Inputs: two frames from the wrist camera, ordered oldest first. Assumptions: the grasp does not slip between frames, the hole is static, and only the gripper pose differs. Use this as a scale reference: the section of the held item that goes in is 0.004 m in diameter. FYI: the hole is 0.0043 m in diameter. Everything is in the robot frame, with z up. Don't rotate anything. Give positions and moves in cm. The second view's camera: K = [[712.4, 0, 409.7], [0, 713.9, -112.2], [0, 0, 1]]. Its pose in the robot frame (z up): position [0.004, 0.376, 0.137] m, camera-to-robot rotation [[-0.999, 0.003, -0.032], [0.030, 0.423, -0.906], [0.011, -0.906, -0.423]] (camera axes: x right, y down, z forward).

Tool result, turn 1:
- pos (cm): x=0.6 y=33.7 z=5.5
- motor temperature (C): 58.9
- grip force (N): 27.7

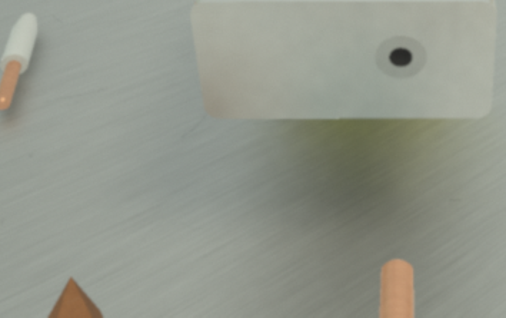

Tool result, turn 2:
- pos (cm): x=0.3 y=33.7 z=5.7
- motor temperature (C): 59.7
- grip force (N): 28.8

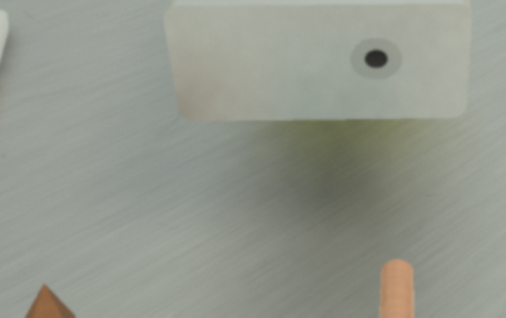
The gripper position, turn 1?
x=0.6 y=33.7 z=5.5
